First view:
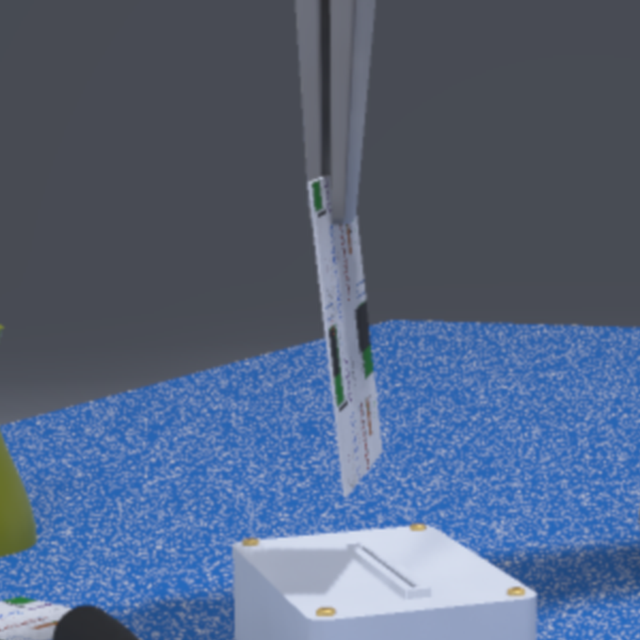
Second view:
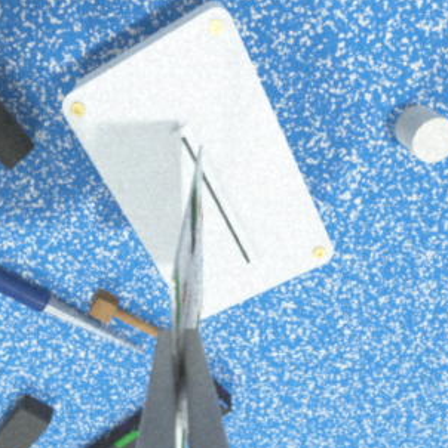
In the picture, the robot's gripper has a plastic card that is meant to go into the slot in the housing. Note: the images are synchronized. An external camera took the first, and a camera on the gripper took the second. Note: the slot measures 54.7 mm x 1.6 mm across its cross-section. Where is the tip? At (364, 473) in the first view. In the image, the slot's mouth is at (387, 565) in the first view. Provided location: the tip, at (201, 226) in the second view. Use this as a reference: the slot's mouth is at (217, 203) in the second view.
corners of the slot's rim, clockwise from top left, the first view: (358, 546), (364, 545), (417, 585), (412, 586)
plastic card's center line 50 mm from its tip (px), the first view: (344, 301)
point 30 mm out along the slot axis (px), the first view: (385, 461)
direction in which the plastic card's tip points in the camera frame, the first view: [0.09, 0.98, 0.17]
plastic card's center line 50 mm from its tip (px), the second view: (189, 303)
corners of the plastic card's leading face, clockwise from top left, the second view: (199, 149), (202, 149), (203, 292), (201, 292)
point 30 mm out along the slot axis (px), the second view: (221, 234)
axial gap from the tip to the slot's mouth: 26.2 mm
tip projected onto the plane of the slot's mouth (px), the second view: (200, 200)
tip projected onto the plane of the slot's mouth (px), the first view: (365, 563)
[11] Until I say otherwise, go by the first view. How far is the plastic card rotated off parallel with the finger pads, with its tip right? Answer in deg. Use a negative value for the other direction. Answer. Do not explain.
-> 6
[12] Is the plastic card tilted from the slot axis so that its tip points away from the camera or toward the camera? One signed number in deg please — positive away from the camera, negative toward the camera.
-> 2
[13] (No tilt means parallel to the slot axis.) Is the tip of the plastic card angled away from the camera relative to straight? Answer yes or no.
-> yes
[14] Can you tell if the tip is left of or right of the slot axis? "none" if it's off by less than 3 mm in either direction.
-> left
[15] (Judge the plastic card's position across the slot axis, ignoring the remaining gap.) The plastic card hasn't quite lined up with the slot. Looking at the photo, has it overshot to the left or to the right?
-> It has overshot to the left.
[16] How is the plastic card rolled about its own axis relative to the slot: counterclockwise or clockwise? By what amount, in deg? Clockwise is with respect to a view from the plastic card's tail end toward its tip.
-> clockwise, 27 degrees
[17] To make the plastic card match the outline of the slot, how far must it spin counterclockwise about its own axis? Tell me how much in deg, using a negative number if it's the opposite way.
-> 27
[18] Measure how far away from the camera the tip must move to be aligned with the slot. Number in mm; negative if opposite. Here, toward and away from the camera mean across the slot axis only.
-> -2.7
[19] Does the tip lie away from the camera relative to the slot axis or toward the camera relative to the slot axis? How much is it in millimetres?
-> away, 2.7 mm
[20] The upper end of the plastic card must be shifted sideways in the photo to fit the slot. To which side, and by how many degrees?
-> Right, 5°
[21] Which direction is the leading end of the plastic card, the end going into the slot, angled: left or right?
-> right
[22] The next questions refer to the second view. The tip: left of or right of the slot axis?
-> left
